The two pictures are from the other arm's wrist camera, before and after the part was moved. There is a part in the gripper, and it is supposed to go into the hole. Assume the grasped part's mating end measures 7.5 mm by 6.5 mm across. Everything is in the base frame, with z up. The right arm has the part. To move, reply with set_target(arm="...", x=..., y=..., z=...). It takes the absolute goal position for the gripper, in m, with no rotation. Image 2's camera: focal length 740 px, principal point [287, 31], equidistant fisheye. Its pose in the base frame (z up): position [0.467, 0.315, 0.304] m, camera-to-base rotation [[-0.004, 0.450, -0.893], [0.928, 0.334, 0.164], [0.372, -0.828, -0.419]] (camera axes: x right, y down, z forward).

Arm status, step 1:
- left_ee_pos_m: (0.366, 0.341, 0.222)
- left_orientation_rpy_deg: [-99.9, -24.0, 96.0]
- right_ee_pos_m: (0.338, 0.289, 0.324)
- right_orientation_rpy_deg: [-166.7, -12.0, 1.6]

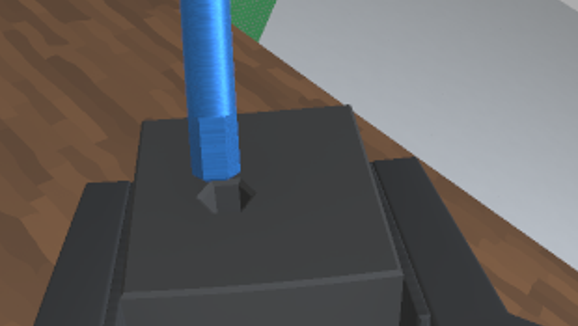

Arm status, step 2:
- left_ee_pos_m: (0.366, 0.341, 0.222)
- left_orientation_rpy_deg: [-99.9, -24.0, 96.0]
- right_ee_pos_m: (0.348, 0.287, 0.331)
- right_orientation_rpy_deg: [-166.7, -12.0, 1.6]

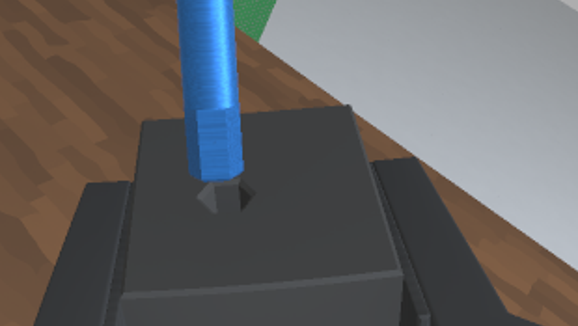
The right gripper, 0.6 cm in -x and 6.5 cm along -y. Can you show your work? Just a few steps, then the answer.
Now at (0.348, 0.287, 0.331)
Move by (-0.006, -0.065, 0.000)
x: 0.348 - 0.006 = 0.342
y: 0.287 - 0.065 = 0.222
z: 0.331 + 0.000 = 0.331
Final answer: set_target(arm="right", x=0.342, y=0.222, z=0.331)
